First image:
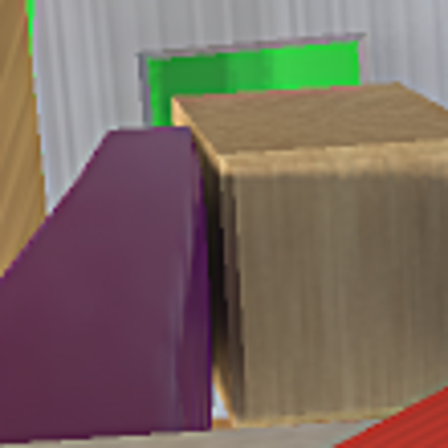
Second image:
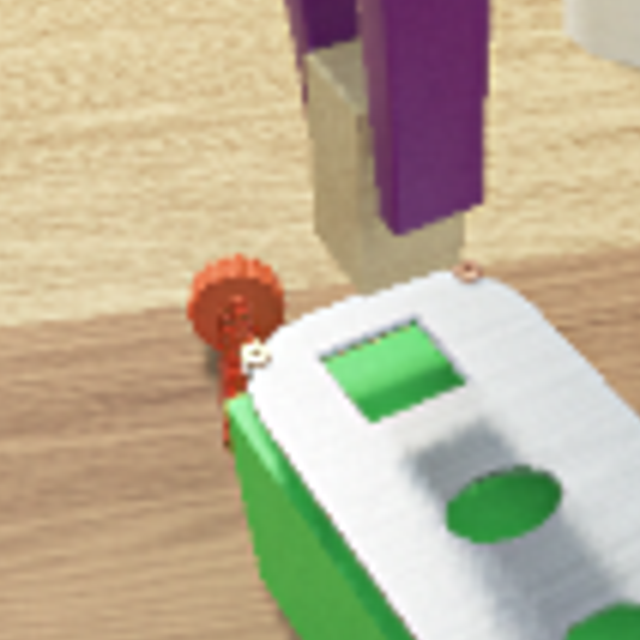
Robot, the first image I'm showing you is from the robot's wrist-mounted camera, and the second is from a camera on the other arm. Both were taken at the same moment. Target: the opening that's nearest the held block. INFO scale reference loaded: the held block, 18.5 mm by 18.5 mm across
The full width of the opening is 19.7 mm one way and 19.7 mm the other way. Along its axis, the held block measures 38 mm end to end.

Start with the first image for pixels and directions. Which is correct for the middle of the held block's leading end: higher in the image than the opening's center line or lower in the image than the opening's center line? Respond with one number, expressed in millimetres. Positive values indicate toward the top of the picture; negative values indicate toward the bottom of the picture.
+0.6

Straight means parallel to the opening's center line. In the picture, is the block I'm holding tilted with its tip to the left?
Yes

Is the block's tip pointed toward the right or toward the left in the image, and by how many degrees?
Toward the left, 1.6°

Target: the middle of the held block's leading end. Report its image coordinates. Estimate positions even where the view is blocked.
(290, 200)

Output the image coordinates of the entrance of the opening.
(262, 156)

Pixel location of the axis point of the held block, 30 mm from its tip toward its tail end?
(348, 264)

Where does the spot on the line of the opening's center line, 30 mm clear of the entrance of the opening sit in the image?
(297, 215)

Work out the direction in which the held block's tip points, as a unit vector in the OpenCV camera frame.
[-0.13, -0.18, 0.97]

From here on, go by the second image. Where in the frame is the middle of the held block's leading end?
(388, 252)

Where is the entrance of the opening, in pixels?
(392, 367)

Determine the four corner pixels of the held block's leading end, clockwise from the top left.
(321, 239), (409, 209), (456, 266), (365, 297)

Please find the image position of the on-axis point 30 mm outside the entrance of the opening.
(384, 237)

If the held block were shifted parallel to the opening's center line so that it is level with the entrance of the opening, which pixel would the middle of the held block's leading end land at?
(395, 365)

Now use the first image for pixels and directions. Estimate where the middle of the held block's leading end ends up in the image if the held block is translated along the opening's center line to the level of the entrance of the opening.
(260, 150)

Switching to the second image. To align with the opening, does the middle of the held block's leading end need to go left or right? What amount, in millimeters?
Left, 0.5 mm
